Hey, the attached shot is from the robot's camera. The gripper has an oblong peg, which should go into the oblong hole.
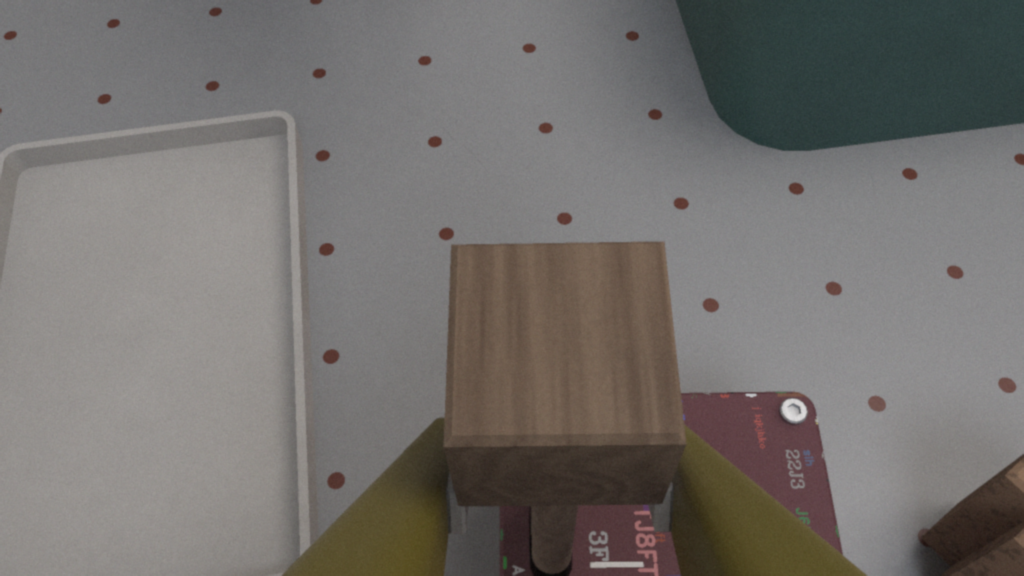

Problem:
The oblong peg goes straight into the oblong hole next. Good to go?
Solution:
Yes. It's lined up and straight, so slide it straight in.
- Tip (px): (550, 522)
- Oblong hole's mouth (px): (550, 532)
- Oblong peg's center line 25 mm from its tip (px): (553, 481)
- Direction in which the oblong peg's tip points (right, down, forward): [0.02, 0.51, 0.86]
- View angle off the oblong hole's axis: 15°
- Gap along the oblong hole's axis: 7.0 mm
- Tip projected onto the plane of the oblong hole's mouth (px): (550, 532)
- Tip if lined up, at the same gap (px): (550, 522)
